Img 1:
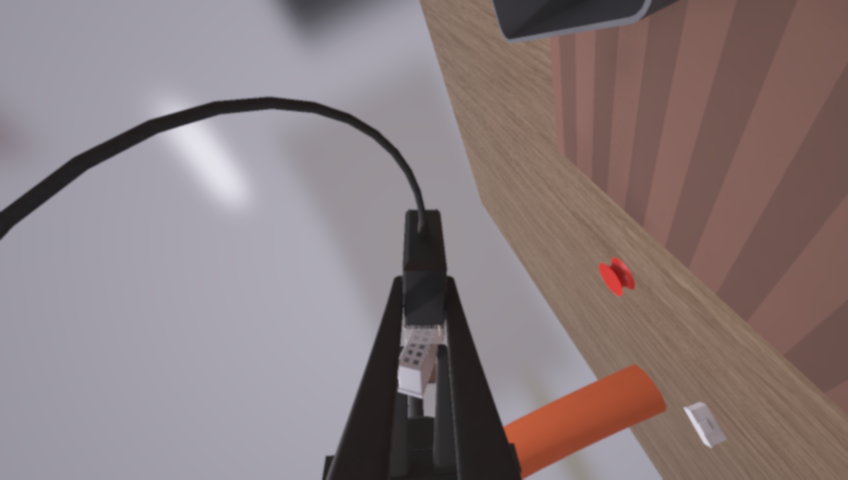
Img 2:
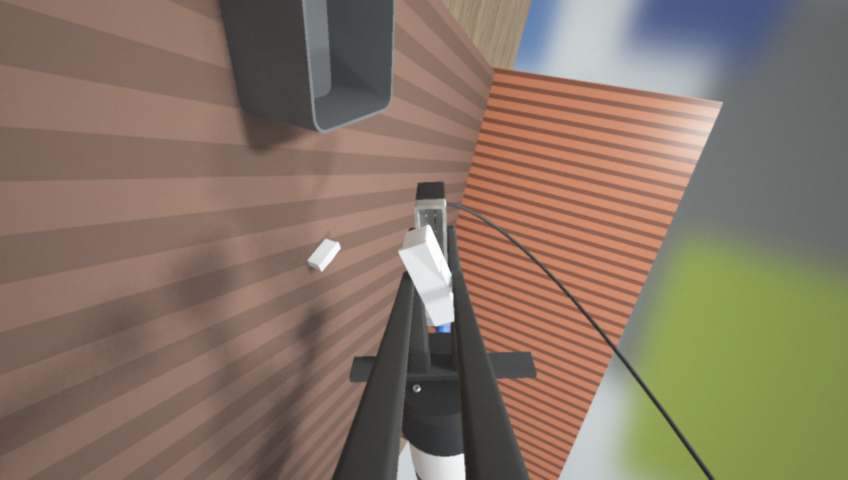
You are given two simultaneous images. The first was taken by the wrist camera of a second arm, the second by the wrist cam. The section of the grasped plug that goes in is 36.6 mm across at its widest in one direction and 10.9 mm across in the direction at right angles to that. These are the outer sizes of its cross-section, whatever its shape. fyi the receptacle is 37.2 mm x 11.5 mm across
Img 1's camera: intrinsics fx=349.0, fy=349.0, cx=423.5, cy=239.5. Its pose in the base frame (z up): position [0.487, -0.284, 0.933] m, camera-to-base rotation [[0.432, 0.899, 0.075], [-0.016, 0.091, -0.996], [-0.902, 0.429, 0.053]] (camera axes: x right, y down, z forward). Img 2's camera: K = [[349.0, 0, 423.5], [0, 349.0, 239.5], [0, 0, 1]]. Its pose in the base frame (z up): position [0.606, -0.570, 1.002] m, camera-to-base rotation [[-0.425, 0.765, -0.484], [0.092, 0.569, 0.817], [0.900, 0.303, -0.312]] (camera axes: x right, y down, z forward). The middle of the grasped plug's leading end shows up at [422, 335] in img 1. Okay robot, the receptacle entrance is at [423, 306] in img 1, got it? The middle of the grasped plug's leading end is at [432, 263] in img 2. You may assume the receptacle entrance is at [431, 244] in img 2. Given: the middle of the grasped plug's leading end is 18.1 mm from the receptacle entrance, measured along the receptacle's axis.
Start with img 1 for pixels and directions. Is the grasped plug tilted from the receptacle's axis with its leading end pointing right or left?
left
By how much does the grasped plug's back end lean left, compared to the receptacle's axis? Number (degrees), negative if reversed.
-2
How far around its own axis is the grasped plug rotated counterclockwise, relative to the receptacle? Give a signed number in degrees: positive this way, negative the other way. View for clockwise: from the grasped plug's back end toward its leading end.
19
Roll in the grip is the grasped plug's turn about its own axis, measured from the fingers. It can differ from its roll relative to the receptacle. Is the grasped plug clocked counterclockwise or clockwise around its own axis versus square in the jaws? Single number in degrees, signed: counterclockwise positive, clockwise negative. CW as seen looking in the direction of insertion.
22
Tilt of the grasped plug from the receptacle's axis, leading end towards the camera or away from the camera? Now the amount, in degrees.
0°
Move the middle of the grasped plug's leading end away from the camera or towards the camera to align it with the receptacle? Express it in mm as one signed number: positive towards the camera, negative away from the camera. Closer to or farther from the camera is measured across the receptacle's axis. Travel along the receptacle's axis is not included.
0
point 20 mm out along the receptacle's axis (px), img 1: [423, 338]
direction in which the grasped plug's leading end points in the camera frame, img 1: [-0.03, -0.84, -0.55]
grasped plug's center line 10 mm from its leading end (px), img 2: [431, 276]
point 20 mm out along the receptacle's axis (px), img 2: [431, 266]
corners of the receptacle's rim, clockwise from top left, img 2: [417, 209], [442, 208], [444, 276], [422, 277]
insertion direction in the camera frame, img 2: [0.03, -0.46, 0.89]
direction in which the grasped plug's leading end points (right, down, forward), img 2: [0.06, -0.46, 0.89]
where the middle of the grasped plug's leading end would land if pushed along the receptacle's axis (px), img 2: [433, 244]
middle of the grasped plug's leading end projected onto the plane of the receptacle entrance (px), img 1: [422, 306]
